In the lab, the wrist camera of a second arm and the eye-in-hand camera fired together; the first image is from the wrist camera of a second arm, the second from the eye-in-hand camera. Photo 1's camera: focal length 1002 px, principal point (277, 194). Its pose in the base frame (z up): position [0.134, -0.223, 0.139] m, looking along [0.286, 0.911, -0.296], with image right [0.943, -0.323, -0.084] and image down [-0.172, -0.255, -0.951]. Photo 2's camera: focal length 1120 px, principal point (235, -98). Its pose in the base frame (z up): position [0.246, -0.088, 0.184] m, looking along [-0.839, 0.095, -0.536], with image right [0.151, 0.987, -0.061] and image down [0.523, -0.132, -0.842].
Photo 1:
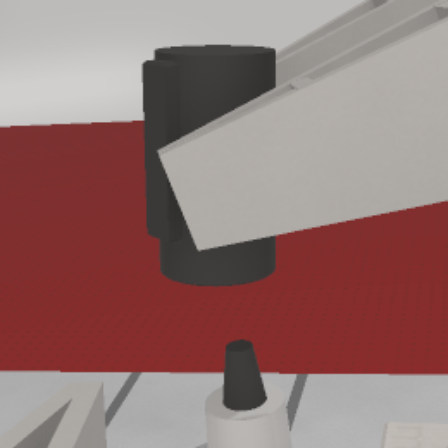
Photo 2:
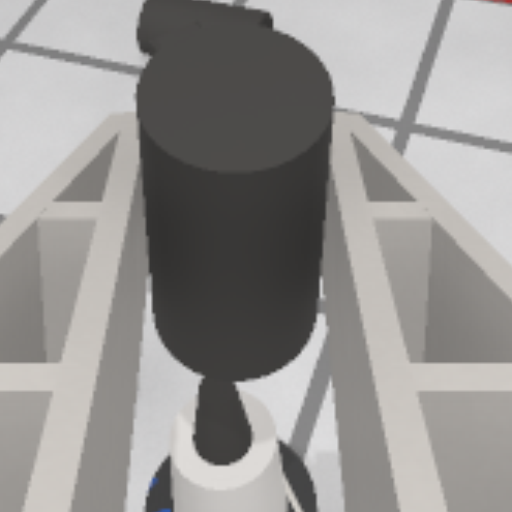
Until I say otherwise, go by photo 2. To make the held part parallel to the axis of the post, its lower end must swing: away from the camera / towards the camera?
towards
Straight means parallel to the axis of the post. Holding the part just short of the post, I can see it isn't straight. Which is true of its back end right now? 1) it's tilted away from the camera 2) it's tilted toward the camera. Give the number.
2
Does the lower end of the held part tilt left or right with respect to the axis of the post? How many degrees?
left, 3°
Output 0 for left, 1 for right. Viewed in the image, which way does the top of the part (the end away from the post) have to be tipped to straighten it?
0
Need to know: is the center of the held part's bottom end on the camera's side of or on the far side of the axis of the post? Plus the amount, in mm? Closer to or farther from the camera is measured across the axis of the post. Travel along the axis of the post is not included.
far side, 1 mm
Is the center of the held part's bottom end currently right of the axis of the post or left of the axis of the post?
right
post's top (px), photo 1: (239, 345)
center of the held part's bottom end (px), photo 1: (218, 268)
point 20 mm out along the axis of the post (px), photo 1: (226, 224)
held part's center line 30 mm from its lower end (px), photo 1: (215, 73)
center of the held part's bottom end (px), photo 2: (235, 304)
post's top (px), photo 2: (217, 388)
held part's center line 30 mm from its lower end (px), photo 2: (235, 118)
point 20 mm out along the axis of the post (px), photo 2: (203, 269)
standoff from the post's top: 12 mm
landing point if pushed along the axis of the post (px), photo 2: (241, 373)
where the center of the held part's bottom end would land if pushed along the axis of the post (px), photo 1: (225, 340)
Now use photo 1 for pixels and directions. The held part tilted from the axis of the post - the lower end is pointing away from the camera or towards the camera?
towards
